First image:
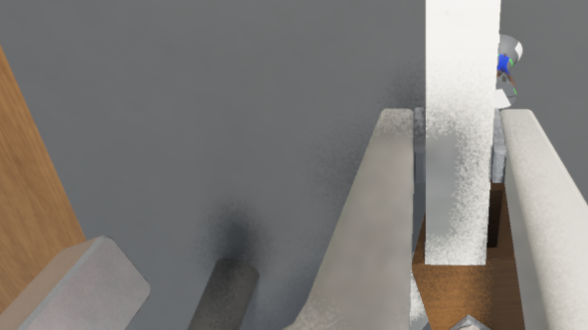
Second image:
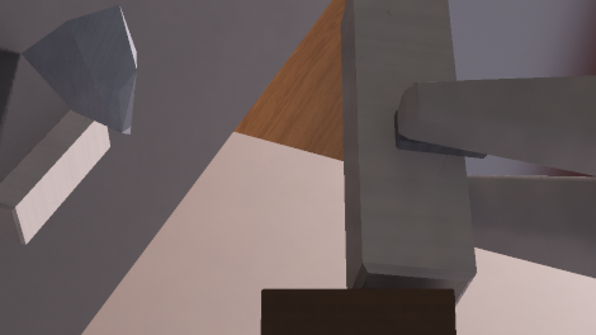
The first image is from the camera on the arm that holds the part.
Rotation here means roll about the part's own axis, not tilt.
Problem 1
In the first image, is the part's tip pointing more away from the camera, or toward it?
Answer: Away
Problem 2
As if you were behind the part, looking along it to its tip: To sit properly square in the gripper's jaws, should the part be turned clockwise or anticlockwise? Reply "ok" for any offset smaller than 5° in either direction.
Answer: ok
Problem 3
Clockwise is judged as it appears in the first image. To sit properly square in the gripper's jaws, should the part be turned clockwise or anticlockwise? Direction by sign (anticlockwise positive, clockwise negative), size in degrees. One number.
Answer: 0
